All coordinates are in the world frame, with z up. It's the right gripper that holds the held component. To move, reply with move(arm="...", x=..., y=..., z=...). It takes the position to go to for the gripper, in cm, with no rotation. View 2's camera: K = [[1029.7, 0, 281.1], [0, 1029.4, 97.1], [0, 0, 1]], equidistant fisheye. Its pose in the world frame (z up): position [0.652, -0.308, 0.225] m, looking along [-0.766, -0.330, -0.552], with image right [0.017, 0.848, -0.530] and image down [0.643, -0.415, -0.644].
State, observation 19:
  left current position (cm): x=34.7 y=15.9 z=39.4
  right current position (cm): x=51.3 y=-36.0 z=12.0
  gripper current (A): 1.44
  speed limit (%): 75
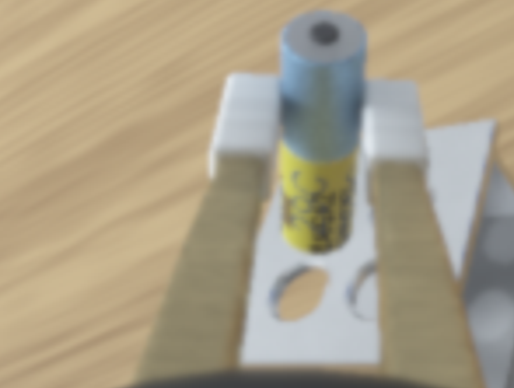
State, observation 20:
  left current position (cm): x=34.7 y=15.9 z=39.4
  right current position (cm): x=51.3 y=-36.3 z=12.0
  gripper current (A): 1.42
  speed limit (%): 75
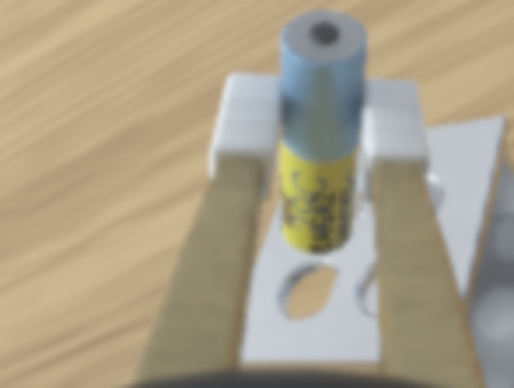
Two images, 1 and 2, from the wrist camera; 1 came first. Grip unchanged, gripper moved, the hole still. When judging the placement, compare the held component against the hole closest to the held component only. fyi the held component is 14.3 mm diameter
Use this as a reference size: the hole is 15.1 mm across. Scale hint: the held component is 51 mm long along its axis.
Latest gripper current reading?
1.42 A

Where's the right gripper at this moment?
x=51.3 y=-36.3 z=12.0
